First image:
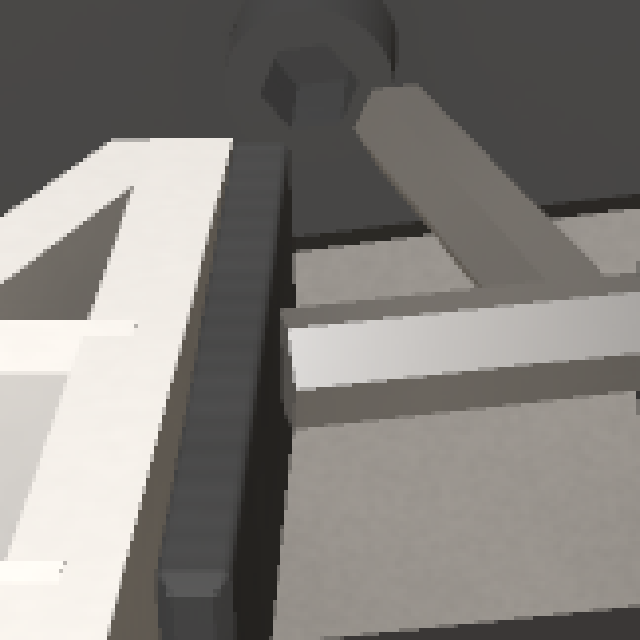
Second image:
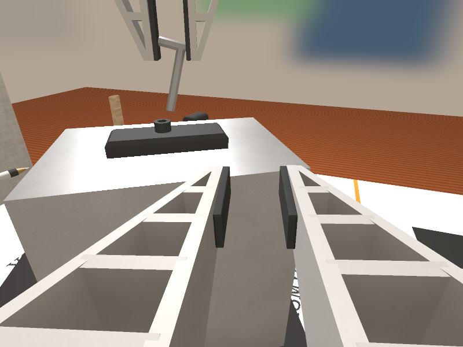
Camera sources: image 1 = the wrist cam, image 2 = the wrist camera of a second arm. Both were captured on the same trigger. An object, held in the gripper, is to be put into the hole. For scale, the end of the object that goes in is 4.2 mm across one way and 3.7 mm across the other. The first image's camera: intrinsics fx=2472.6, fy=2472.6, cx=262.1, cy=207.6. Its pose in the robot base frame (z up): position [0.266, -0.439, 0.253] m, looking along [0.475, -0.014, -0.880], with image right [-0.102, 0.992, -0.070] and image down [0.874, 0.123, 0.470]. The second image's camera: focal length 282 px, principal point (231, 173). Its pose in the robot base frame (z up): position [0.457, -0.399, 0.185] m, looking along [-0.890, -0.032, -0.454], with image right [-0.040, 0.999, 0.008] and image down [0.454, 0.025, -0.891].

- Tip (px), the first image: (395, 123)
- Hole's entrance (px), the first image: (309, 87)
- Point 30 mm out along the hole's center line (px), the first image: (267, 420)
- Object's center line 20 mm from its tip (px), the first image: (505, 246)
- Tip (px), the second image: (170, 111)
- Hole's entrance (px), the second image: (162, 121)
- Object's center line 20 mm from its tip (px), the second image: (177, 70)
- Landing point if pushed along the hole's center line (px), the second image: (171, 120)
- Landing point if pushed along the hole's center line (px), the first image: (398, 78)

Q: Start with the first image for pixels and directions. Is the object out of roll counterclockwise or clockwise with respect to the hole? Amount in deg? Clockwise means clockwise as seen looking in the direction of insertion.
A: 8° clockwise

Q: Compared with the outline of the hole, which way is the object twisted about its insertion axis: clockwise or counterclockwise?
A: It's twisted clockwise.

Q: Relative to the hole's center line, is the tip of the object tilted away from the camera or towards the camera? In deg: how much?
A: 13° away

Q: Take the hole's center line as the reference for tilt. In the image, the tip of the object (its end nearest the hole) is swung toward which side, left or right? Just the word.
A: left

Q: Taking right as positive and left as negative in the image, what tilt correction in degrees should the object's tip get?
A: 13°

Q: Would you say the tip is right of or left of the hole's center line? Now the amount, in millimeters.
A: 4.3 mm right

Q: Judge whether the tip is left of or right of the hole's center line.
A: Right

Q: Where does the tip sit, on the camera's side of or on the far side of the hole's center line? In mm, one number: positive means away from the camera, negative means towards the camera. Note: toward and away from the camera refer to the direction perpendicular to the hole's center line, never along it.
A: -0.9

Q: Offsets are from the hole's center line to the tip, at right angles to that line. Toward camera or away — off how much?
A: 0.9 mm toward the camera.
